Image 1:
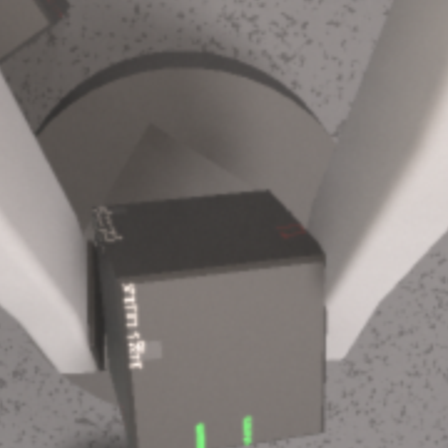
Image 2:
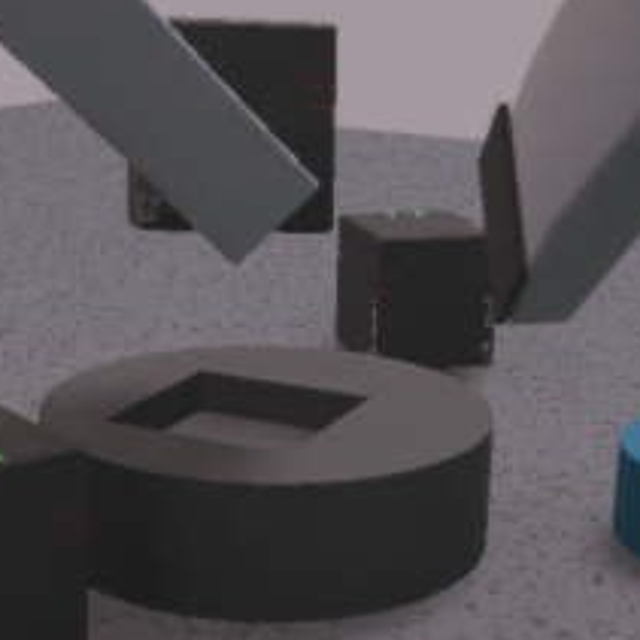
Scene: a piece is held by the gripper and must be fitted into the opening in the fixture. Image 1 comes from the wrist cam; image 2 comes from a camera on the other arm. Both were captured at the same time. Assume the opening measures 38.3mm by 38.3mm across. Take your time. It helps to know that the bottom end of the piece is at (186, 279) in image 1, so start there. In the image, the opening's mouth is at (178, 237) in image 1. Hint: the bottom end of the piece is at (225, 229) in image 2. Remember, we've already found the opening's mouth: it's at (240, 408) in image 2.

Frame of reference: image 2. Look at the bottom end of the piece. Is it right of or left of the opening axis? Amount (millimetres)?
Left, 3.3 mm

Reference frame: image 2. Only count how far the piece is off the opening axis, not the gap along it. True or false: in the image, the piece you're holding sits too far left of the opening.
True

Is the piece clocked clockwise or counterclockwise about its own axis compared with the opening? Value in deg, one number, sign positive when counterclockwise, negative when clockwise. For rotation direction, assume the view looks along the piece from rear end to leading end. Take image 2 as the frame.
35

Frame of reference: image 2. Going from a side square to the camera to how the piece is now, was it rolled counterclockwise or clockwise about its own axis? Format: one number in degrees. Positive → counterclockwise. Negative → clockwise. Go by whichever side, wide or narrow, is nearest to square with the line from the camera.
7

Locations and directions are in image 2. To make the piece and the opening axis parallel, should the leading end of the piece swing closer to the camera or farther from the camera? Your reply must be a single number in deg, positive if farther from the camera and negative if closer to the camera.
10

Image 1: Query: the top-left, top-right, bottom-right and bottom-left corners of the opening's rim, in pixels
(150, 122), (292, 212), (204, 339), (65, 262)

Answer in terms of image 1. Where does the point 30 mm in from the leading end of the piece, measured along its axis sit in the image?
(220, 346)

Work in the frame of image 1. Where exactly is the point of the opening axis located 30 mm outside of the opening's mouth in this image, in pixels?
(182, 286)

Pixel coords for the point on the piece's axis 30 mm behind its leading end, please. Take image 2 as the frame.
(227, 65)

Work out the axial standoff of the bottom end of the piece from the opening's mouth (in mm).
34.6 mm

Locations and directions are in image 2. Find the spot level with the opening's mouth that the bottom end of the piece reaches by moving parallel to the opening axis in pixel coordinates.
(223, 407)

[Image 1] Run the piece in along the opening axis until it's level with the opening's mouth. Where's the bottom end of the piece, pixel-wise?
(181, 224)
